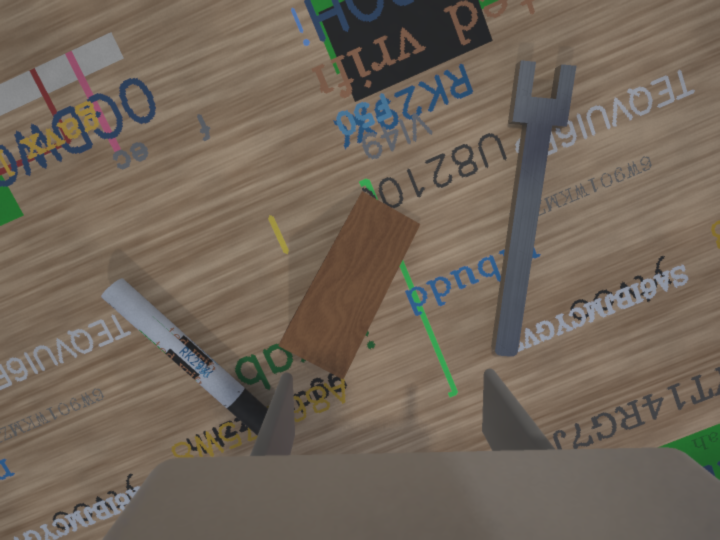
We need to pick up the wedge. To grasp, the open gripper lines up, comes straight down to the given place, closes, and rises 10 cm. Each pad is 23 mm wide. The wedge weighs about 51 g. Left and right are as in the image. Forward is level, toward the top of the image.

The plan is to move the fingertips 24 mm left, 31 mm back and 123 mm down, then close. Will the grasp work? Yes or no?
No

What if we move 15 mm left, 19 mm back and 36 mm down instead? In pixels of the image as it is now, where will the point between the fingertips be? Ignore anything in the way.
(346, 407)

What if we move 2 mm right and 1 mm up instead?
(394, 404)

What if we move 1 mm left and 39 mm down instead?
(379, 360)

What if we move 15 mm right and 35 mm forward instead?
(436, 298)
